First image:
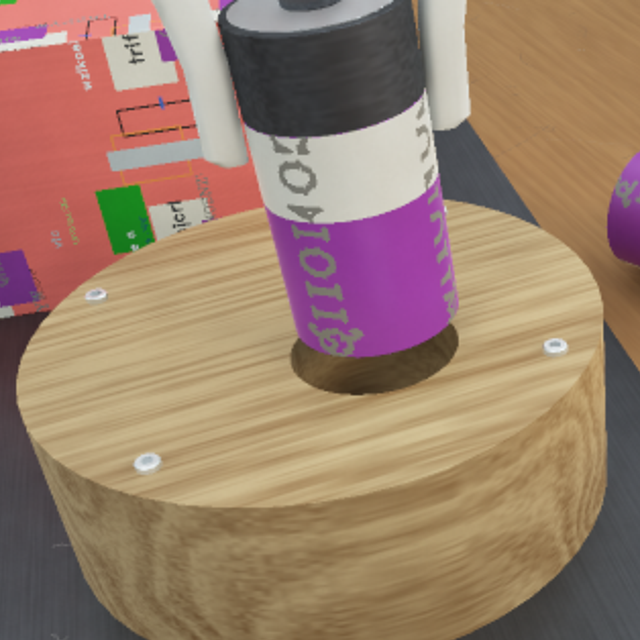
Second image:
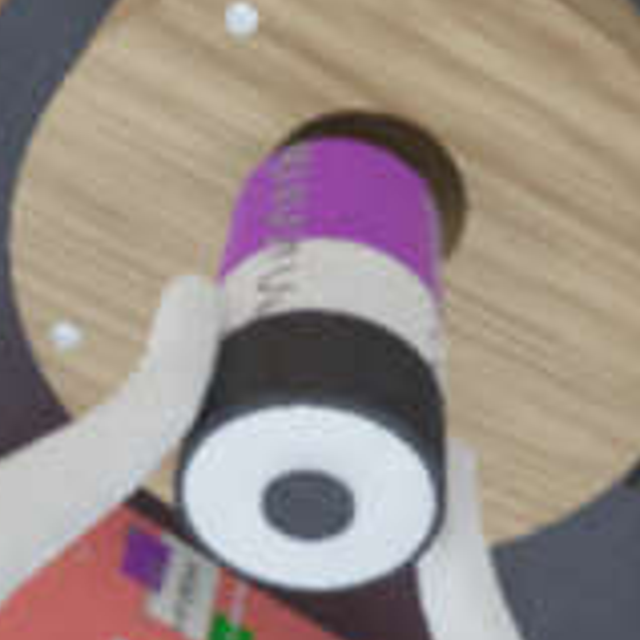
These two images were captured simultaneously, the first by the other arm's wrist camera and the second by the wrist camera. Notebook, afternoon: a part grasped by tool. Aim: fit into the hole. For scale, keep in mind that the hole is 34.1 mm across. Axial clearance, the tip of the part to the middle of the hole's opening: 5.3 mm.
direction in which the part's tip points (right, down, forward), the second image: [0.02, -0.43, 0.90]
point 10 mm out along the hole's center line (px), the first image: x=367, y=303
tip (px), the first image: x=377, y=313
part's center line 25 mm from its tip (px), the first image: x=353, y=198
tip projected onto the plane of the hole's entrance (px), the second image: x=338, y=214
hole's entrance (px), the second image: x=361, y=206
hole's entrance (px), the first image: x=374, y=347
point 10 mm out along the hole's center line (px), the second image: x=357, y=238

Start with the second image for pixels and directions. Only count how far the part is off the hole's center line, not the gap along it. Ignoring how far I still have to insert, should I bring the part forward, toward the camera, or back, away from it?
I should bring it forward.
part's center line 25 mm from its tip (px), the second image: x=326, y=325
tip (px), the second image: x=335, y=231

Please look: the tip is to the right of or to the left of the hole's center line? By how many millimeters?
left, 3 mm

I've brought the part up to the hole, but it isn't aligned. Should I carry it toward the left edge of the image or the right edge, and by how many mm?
The right edge, 3 mm
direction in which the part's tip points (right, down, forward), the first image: [0.12, 0.76, 0.63]

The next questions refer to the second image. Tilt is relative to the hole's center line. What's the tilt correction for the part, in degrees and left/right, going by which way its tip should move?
2° right

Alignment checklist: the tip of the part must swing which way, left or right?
right

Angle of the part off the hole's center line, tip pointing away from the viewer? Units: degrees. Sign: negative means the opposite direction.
-2

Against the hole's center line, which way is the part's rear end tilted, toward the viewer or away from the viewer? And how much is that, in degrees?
away, 2°
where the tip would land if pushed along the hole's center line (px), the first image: x=381, y=336
